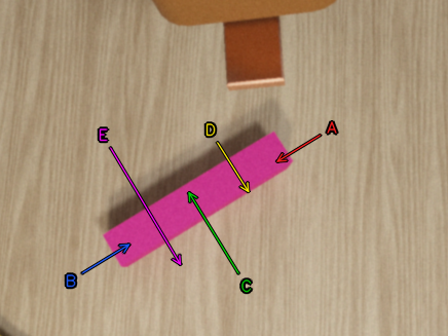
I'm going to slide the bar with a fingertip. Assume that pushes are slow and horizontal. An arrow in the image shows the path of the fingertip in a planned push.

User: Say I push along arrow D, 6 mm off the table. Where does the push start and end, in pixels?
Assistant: From (217, 142) to (248, 191)

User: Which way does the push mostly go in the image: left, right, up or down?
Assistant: down

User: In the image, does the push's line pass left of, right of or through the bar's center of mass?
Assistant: Right of it

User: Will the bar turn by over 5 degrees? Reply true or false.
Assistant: true
